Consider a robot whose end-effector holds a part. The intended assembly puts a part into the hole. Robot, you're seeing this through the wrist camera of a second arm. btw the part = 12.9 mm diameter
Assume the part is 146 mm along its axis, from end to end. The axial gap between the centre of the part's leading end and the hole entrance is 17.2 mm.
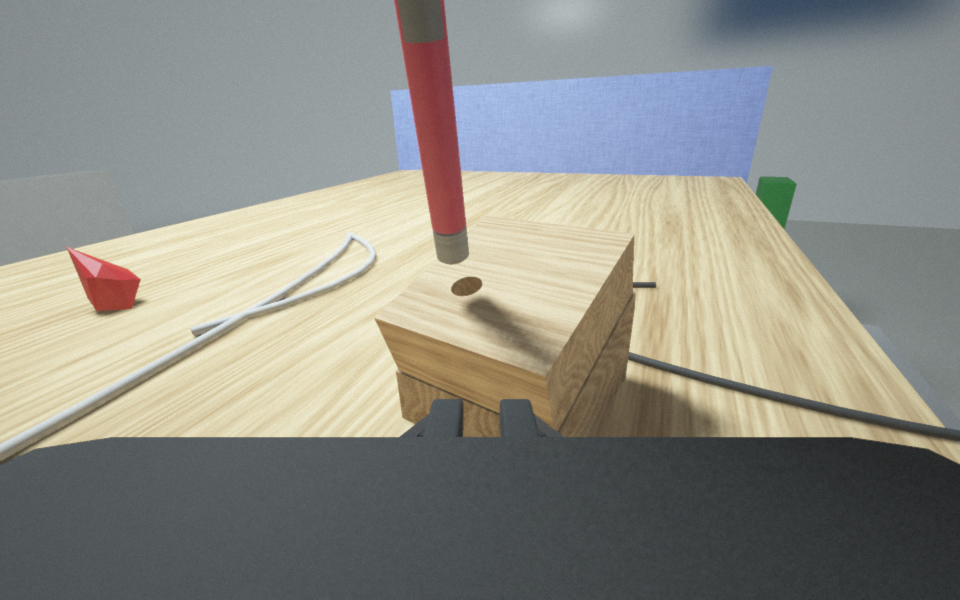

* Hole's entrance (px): (466, 286)
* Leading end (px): (453, 256)
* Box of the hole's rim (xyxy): [450, 276, 482, 296]
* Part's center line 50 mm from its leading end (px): (436, 126)
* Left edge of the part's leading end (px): (439, 258)
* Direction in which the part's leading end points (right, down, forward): [0.06, 0.74, 0.67]
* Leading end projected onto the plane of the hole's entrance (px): (462, 290)
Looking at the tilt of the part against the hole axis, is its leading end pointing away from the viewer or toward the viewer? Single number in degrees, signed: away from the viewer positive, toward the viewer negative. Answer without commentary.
6
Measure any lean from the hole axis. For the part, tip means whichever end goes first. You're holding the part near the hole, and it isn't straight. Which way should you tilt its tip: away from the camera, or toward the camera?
toward
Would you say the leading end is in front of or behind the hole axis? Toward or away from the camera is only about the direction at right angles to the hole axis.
In front
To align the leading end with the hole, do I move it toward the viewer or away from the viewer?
Away
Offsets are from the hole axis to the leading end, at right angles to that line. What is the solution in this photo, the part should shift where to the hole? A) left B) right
B
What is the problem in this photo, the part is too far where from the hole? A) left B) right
A
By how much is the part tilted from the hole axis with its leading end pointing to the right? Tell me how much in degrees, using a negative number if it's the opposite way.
-7
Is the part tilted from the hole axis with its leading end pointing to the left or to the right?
Left
